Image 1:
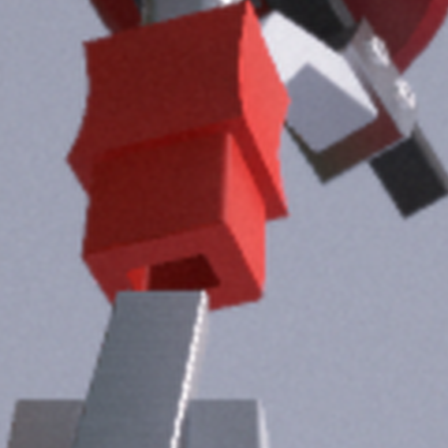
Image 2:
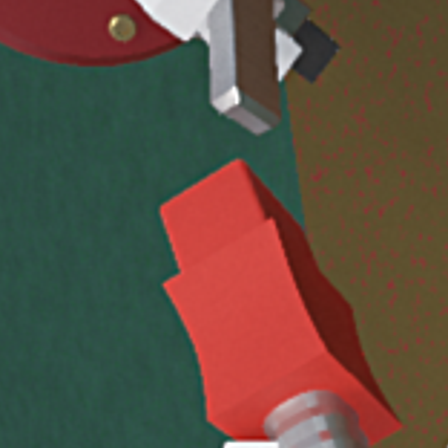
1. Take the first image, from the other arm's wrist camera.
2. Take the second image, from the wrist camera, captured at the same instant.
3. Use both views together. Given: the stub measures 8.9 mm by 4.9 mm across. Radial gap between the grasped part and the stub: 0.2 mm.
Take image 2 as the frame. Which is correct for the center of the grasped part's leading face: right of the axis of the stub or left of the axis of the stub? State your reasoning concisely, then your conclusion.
Leading end at (234, 218), stub at (247, 119)
Gap along the axis ≈ 13.6 mm
Pushed straight on, it lands at (230, 137)
Its miss has a component of 17.8 px left
Scale that way ≈ 7.39 px/mm
Offset = 17.8 / 7.39 = 2.4 mm
Final answer: Left
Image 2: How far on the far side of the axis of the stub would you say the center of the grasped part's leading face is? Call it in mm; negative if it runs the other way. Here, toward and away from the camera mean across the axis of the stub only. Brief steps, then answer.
Image 2: leading end at (234, 218), stub at (247, 119)
Image 1: leading end at (173, 278), stub at (164, 305)
Let g be the gap along the axis, d the offset away from image 2's camera, and s the offset to the right in image 2
s ≈ -2.4 mm
In image 2 it looks 12.8 mm out along the axis: 0.77 g + 0.64 d + 0.01 s = 12.8
In image 1 it looks 3.1 mm out along the axis: 0.51 g - 0.75 d + 0.41 s = 3.1
Solving: g = 13.5 mm, d = 3.8 mm
Final answer: 3.8
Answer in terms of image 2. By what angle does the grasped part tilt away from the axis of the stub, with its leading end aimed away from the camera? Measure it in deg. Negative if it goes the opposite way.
11
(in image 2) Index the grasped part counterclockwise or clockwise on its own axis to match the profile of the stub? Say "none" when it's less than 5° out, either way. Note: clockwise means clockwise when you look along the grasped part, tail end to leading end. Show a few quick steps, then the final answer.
Across its leading end, its midline runs from (194, 243) to (274, 194)
Matched to the stub, that would run from (203, 249) to (265, 187)
So it's rolled about 16° clockwise
Final answer: Counterclockwise
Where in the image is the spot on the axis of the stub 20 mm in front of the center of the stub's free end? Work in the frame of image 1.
(185, 216)
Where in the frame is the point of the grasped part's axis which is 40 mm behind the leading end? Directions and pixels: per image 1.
(190, 50)
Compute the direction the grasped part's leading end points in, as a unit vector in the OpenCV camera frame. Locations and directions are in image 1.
[0.03, 0.80, -0.60]
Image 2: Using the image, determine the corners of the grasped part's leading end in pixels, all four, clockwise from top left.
(156, 207), (240, 155), (304, 229), (228, 275)
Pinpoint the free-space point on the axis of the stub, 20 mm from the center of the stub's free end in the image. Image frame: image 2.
(253, 242)
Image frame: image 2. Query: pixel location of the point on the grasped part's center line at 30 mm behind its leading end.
(298, 387)
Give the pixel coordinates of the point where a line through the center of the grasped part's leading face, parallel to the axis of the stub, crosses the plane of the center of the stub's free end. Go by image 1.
(158, 343)
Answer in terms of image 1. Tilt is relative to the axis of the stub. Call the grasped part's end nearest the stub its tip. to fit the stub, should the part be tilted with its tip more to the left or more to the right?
left
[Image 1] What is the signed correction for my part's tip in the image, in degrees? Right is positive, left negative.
-7°
